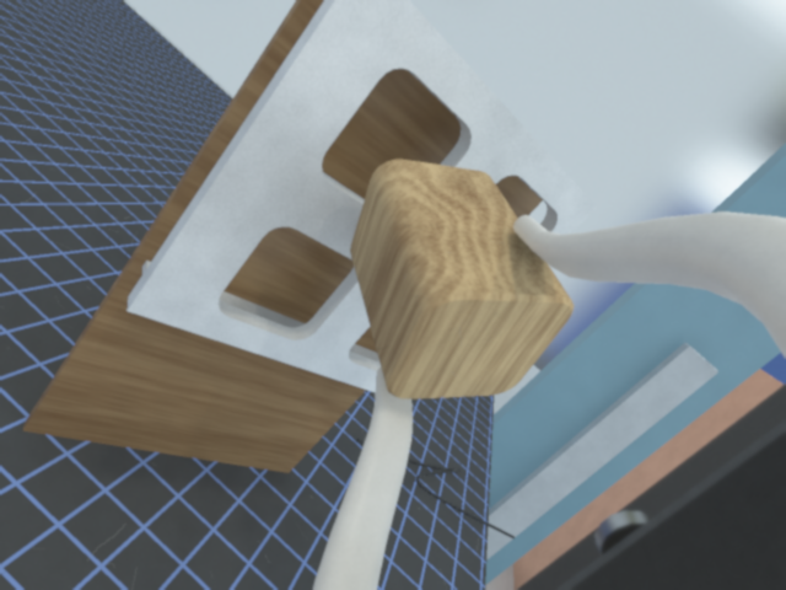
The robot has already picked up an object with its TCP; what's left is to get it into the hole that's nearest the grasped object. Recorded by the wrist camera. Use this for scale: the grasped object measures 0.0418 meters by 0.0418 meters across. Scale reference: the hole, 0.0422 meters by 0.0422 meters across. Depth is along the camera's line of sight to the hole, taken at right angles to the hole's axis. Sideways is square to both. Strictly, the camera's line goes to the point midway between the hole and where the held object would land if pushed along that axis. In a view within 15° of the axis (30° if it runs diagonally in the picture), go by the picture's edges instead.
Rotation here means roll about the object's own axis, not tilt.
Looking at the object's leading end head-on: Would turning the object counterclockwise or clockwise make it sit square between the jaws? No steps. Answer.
Counterclockwise
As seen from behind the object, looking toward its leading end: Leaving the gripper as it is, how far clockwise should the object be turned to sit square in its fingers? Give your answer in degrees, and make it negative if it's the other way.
28
